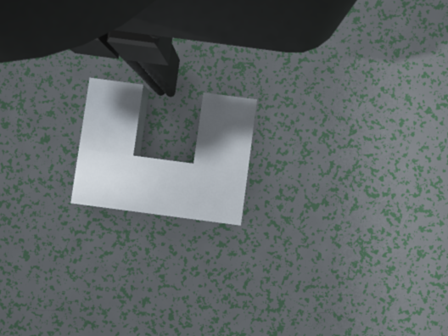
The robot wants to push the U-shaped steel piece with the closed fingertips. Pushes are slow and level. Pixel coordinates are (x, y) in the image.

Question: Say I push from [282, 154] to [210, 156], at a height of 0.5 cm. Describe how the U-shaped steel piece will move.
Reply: It slides along with almost no turn.
